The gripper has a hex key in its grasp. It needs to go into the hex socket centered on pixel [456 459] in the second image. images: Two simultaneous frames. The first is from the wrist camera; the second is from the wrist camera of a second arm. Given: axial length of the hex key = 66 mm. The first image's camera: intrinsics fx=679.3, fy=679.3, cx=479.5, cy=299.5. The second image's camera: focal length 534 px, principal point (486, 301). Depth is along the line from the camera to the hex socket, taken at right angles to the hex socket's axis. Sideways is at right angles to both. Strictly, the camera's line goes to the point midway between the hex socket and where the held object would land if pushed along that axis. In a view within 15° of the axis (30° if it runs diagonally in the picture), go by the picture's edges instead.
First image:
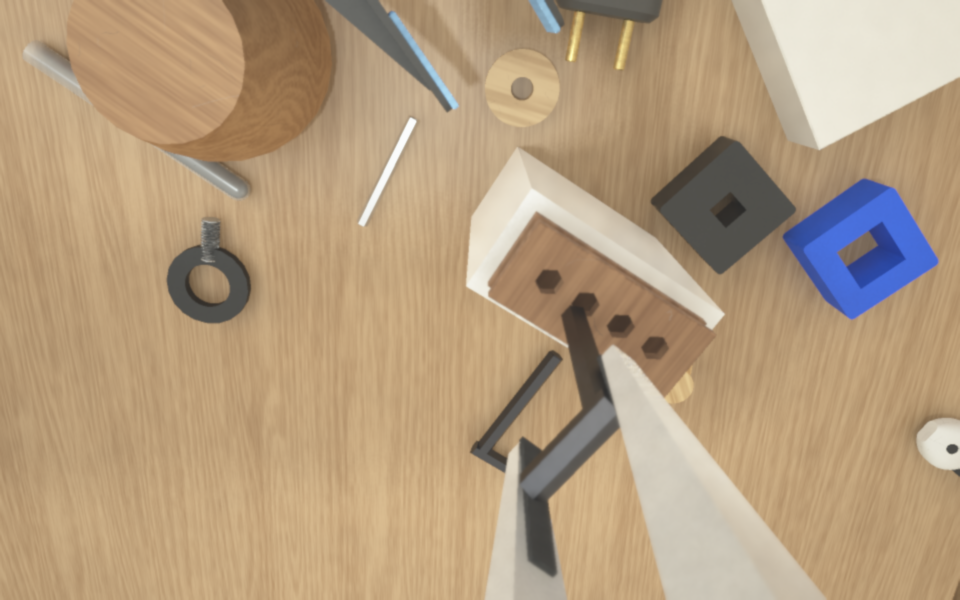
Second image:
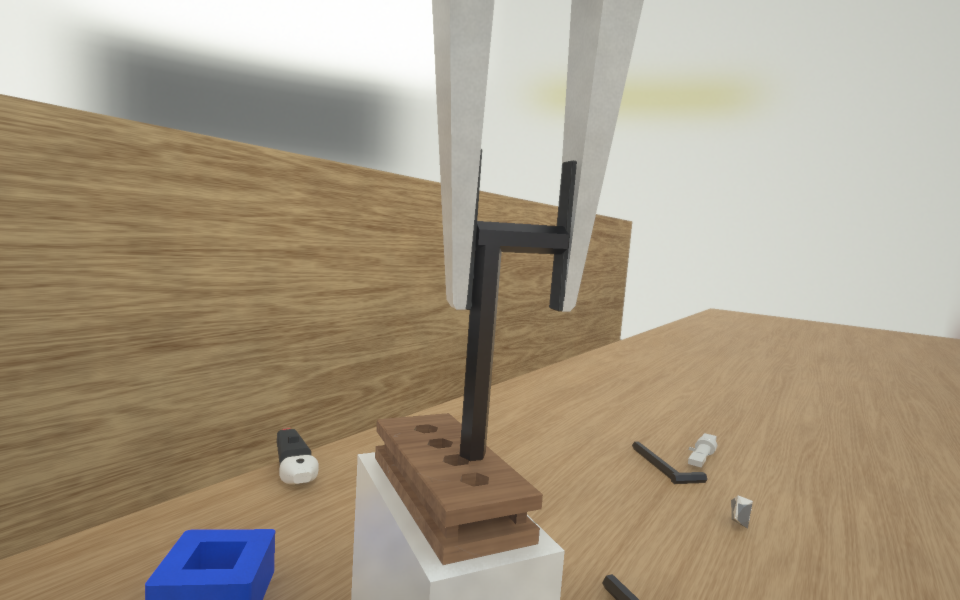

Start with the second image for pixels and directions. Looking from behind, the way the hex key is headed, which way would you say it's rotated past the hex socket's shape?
Clockwise.

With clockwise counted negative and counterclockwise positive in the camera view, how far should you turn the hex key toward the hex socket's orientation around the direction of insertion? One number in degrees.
+6°

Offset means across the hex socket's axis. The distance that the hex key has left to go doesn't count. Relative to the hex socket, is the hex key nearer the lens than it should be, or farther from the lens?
Farther

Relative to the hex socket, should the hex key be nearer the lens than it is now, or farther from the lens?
Nearer

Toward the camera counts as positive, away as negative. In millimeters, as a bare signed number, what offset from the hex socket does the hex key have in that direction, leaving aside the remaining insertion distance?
-1

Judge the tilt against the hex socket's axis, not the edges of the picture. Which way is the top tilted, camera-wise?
Toward the camera.

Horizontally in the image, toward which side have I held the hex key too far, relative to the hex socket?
The right.

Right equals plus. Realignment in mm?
-5 mm
